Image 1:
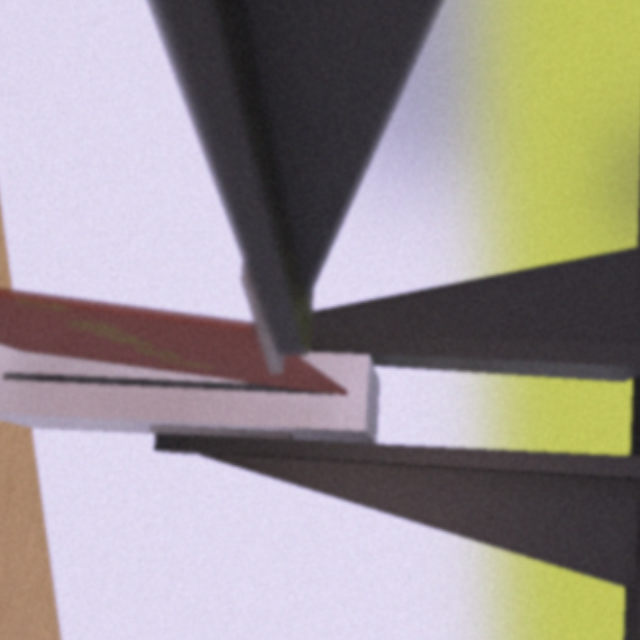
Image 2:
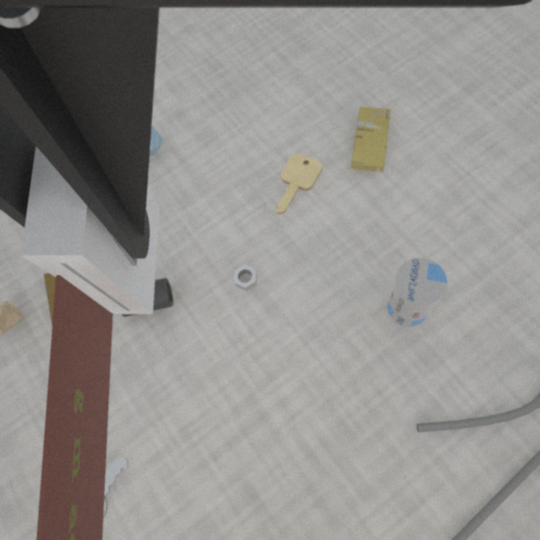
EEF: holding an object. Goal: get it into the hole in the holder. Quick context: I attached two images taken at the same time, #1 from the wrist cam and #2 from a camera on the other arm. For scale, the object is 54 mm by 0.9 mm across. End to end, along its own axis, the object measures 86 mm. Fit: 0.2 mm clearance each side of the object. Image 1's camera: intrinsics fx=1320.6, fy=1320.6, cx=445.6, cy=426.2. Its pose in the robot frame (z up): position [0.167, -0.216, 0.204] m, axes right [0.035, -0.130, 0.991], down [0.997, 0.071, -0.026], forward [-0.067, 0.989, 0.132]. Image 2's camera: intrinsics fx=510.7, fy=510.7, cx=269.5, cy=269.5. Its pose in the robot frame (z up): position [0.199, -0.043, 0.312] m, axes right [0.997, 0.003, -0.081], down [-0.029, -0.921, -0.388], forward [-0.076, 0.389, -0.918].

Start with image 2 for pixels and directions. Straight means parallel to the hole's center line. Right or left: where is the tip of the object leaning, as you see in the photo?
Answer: left

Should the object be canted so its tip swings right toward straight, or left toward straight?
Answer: Right

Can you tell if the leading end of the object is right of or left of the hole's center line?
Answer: left

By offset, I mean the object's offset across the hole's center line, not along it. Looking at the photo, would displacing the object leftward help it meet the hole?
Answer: No

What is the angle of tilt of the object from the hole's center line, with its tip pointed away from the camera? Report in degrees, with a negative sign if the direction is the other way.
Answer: -1

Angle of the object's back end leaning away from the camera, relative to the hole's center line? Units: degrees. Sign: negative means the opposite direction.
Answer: 1

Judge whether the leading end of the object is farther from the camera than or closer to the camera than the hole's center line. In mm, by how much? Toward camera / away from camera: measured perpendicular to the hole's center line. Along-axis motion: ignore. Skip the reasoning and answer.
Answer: closer, 2.3 mm

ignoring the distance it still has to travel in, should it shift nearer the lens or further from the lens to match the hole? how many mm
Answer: further from the lens, 2.3 mm

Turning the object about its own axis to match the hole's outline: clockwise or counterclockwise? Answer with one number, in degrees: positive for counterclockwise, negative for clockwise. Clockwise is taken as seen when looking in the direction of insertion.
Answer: 5

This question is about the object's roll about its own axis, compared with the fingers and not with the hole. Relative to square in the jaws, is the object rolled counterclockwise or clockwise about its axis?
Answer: clockwise
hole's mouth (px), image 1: (168, 383)
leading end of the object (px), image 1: (184, 371)
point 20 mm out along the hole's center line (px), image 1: (140, 369)
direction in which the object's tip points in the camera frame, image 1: [0.04, 0.05, 1.00]
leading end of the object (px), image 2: (90, 297)
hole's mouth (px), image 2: (102, 291)
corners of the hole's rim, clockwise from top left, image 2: (60, 264), (67, 264), (130, 310), (126, 310)
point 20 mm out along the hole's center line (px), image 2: (95, 367)
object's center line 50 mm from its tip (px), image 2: (78, 505)
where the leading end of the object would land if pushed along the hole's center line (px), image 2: (91, 288)
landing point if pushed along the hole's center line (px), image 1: (187, 372)

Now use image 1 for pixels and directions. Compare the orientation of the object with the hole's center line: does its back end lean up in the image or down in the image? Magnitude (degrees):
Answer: down, 1 degree
